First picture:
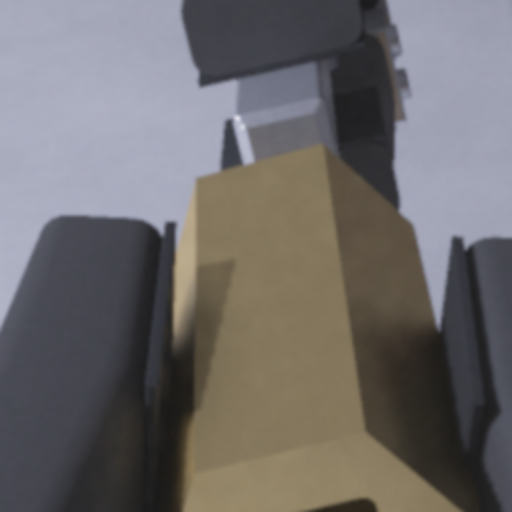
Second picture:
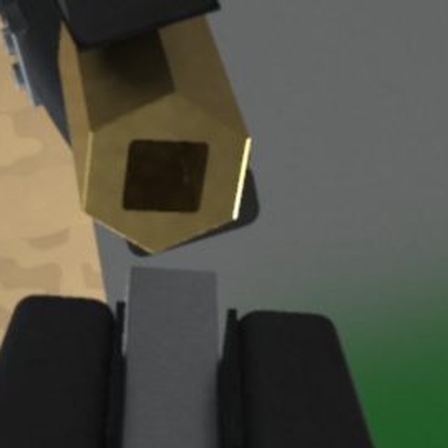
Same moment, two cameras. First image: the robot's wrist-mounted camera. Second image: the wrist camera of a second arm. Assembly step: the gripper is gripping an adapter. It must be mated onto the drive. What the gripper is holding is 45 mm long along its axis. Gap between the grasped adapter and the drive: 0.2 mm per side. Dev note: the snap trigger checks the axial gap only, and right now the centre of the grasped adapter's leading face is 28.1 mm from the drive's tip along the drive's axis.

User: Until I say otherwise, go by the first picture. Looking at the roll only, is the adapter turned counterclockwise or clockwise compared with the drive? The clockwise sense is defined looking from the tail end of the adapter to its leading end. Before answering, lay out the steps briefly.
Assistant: Across its leading end, its midline runs from (174, 285) to (405, 225)
Matched to the drive, that would run from (172, 281) to (406, 229)
So it's rolled about 3° counterclockwise
Answer: counterclockwise
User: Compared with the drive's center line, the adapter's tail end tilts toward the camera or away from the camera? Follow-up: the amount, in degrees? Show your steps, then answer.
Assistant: Leading end at (288, 255)
30 mm back along its center line: (306, 445)
If it were straight, that would be at (291, 397)
The difference has a component of 49.7 px away from the camera
At about 12.41 px/mm, that's 49.7 / 12.41 = 4.0 mm
Its tail end leans asin(4.0 / 30) = 8° that way, so its leading end points toward the camera
Answer: away, 8 deg
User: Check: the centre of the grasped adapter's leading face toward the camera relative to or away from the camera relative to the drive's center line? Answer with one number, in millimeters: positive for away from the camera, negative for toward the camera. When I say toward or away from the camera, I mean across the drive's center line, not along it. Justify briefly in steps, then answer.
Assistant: The first picture: leading end at (288, 255), drive at (287, 153)
The second picture: leading end at (164, 176), drive at (169, 300)
Let g be the gap along the axis, d the offset away from the first picture's camera, and s the offset to the right in the first picture
s ≈ 0.0 mm
In the first picture it looks 9.0 mm out along the axis: 0.29 g + 0.96 d = 9.0
In the second picture it looks 15.2 mm out along the axis: 0.54 g - 0.12 d + 0.83 s = 15.2
Solving: g = 28.3 mm, d = 0.8 mm
Answer: +0.8
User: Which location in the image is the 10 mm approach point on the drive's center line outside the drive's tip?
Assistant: (288, 183)
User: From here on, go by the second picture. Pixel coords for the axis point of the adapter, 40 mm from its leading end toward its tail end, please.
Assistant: (130, 41)
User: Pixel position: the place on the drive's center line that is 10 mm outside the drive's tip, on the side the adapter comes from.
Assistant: (170, 252)
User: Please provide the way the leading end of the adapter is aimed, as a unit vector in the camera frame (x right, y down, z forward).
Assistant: [0.07, 0.61, -0.79]
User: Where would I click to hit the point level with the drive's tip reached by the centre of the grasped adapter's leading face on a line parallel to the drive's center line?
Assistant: (161, 302)
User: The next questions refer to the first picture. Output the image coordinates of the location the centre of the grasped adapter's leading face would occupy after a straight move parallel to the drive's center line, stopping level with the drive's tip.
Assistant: (287, 162)
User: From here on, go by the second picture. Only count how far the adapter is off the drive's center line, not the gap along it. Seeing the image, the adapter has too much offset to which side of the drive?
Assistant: The left
